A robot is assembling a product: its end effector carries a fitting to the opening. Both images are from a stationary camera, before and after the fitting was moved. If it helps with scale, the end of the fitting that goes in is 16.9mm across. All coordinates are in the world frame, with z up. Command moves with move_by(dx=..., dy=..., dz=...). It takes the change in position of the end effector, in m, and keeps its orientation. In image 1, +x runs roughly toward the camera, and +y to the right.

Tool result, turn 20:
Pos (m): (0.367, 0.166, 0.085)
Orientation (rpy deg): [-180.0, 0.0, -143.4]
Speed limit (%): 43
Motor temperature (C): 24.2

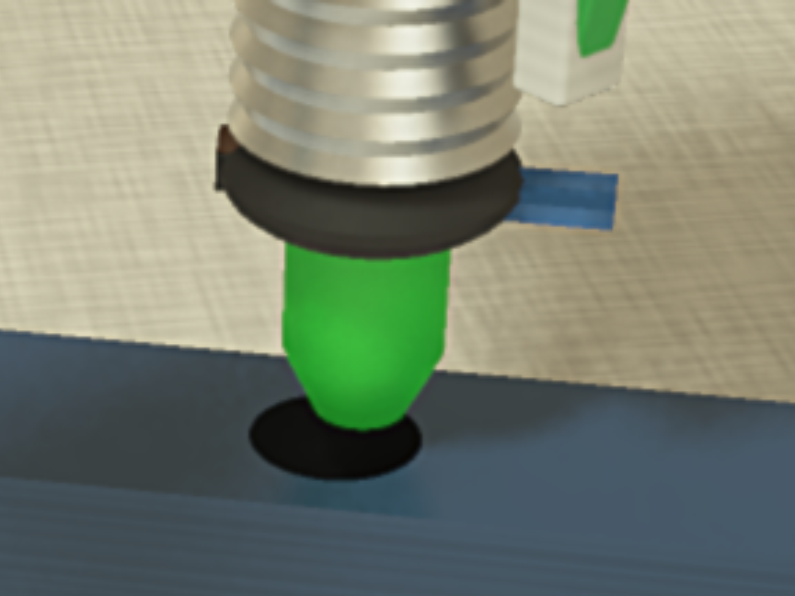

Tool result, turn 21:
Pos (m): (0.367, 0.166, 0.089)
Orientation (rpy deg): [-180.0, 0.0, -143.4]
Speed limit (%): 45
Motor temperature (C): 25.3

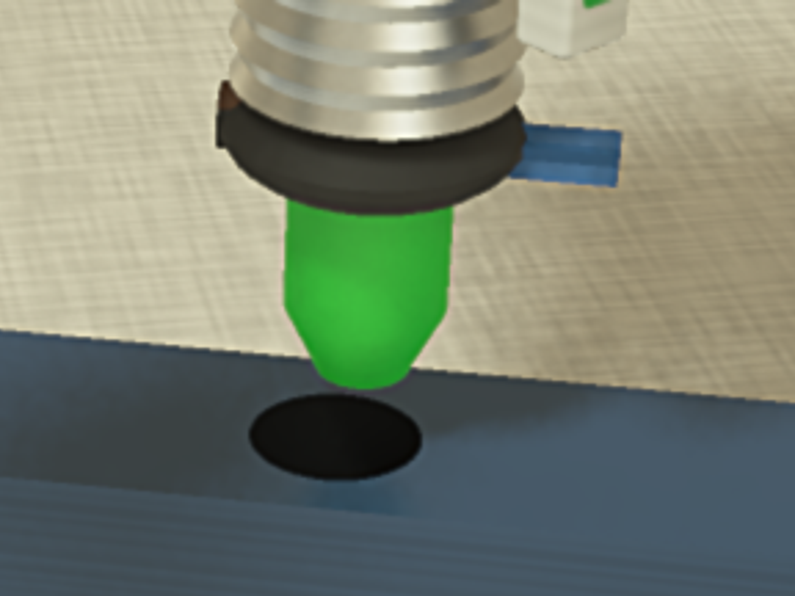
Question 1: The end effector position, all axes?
(0.367, 0.166, 0.089)
